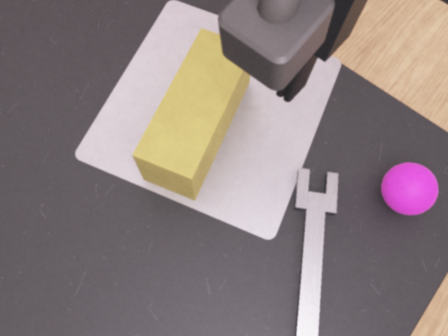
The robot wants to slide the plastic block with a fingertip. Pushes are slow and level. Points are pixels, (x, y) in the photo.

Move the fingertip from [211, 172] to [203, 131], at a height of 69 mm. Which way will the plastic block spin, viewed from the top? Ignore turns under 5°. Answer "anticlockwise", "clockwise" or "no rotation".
clockwise
